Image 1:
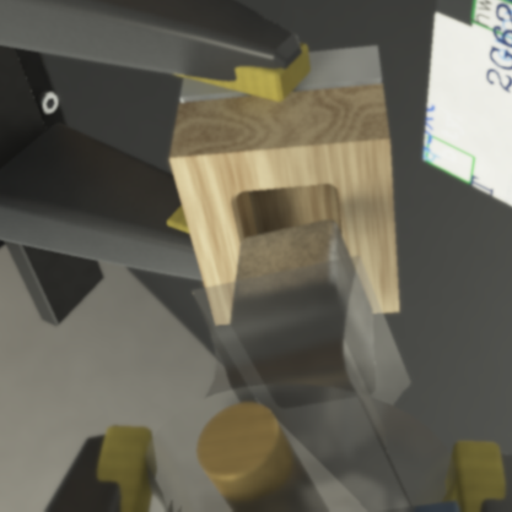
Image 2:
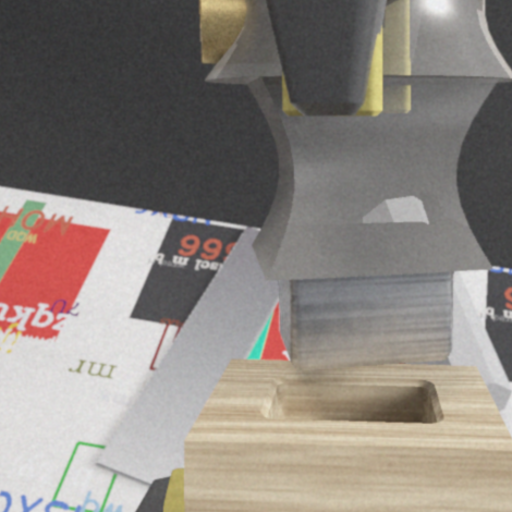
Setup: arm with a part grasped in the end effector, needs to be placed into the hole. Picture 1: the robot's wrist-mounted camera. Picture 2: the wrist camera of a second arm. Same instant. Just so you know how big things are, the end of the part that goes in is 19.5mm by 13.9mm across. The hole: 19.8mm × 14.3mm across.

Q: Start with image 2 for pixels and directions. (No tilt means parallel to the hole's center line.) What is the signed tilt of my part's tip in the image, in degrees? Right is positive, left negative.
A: 2°

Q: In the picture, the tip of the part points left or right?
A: right

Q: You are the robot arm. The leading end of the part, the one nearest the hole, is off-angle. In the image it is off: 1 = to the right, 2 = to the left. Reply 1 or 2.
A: 1

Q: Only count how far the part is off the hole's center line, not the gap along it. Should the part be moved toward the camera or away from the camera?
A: toward the camera

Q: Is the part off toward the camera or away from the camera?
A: away from the camera

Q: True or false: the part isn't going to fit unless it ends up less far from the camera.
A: True

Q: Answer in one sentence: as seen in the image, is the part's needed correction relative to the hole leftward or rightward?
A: Its needed correction is leftward.

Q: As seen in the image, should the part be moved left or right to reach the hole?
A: Left

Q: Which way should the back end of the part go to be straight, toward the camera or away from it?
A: Away from the camera, by 2°.

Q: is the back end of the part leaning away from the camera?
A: no
